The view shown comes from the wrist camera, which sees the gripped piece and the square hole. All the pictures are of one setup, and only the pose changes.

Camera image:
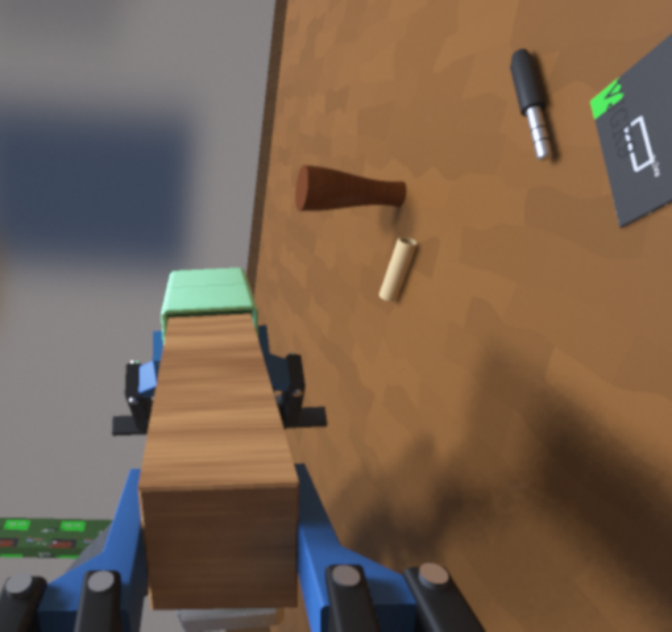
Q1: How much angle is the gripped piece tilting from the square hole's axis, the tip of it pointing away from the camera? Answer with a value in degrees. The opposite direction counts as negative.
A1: 0
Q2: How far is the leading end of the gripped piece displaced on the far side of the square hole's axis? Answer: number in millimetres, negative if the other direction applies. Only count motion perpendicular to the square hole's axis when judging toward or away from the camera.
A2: 0.0
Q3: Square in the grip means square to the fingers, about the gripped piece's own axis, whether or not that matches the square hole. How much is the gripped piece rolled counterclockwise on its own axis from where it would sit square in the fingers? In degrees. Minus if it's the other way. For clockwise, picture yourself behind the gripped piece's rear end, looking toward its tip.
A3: 0

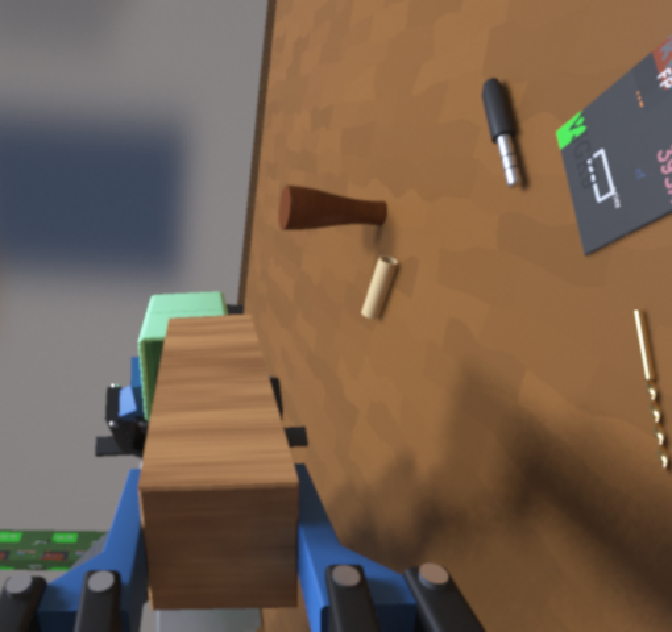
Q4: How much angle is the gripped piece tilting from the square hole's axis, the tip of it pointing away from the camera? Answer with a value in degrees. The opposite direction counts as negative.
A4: -1
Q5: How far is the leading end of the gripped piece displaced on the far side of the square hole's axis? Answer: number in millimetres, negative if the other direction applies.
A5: -11.8
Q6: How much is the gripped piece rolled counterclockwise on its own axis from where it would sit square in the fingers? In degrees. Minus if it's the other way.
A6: 0

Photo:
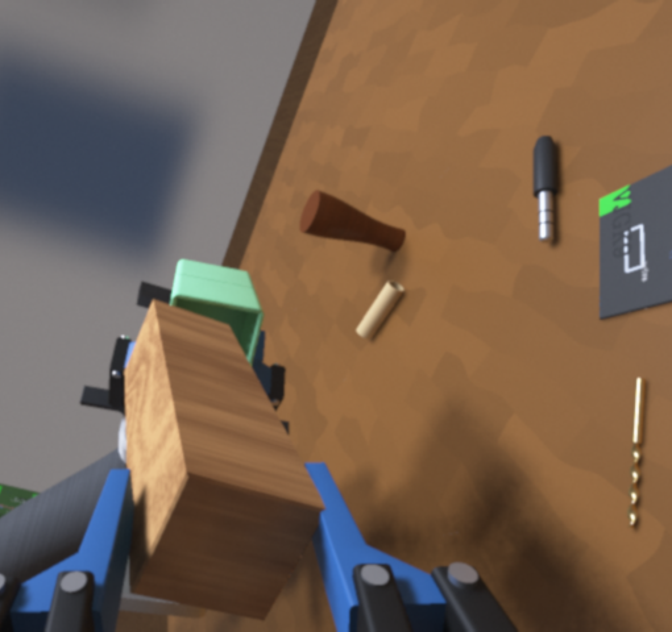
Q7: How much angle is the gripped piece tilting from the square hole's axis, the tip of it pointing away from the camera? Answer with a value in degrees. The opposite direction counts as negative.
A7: -2
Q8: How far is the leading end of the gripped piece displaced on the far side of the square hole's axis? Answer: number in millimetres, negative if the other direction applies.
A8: -1.5
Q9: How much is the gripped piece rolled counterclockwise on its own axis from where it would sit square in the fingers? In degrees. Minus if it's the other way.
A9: -26

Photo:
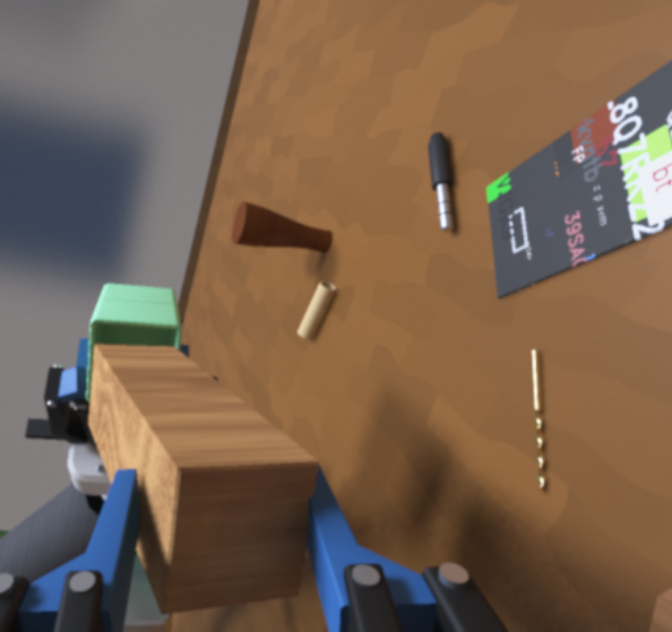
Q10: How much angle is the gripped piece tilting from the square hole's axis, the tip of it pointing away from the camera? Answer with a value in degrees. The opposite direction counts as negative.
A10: 7
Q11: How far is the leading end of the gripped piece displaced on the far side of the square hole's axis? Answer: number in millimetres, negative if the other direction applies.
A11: 3.0
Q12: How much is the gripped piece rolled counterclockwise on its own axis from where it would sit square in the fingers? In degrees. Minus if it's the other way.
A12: -10

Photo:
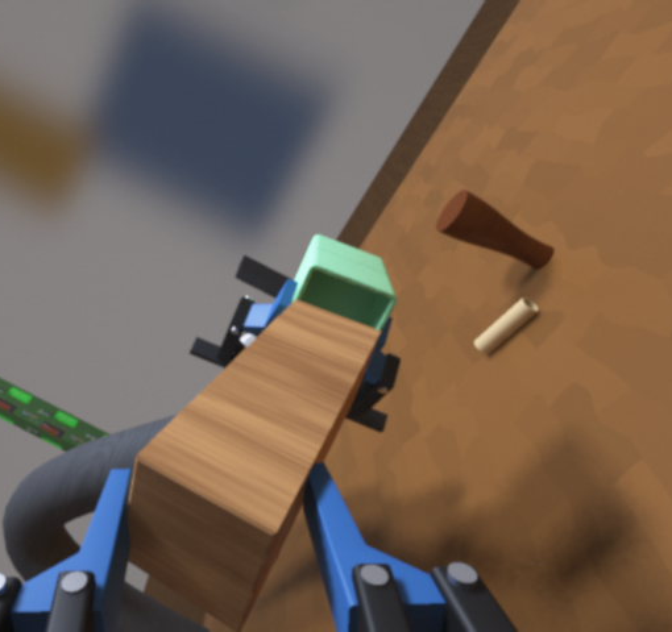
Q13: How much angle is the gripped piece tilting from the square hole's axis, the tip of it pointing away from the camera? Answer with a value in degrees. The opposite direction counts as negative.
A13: -1
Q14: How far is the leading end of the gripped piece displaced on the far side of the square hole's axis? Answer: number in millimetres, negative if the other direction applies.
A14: 2.0
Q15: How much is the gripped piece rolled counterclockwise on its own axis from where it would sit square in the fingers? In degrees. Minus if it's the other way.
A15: -15

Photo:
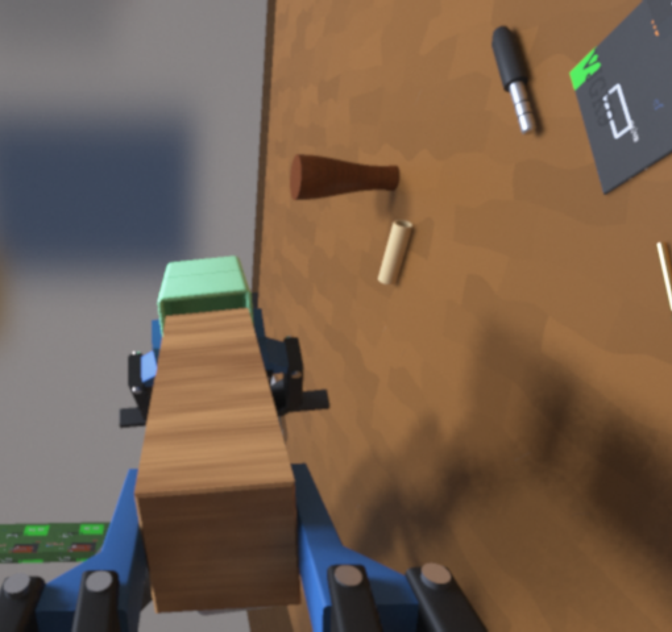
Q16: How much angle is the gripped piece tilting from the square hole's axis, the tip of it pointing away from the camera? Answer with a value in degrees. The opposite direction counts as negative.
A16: -1
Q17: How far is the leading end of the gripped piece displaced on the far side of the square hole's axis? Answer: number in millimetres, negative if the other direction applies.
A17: 2.0
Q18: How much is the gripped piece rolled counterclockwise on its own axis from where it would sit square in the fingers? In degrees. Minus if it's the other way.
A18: 3

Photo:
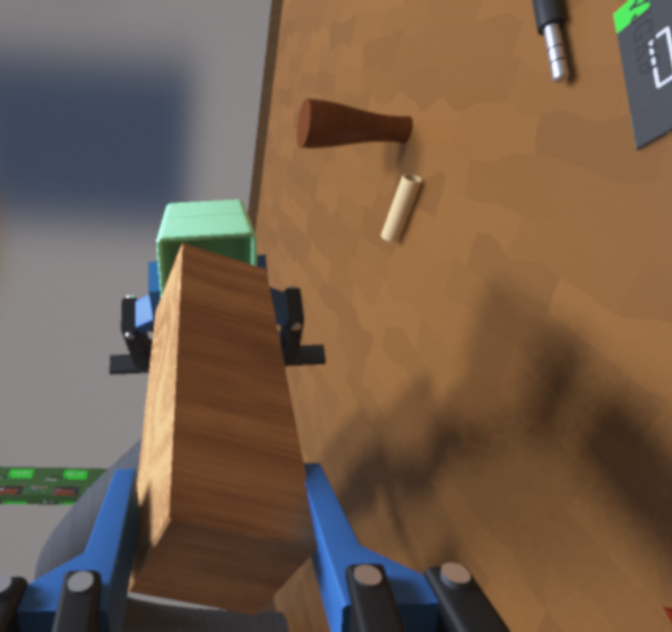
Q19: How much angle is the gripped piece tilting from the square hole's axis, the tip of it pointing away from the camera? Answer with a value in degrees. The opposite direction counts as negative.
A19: -14
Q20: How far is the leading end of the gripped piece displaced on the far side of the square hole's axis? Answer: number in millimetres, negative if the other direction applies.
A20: 0.1
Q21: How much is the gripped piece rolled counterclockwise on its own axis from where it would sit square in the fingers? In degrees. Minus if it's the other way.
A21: -23

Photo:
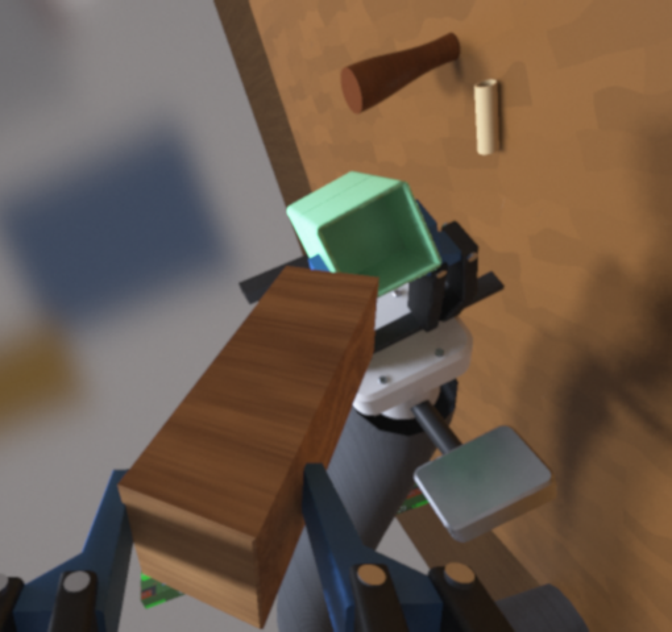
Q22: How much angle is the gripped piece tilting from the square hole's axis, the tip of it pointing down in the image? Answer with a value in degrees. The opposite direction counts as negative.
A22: -15
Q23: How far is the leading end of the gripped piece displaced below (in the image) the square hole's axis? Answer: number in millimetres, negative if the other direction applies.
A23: 19.7
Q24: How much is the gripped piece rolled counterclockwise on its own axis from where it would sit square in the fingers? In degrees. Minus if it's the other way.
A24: 4
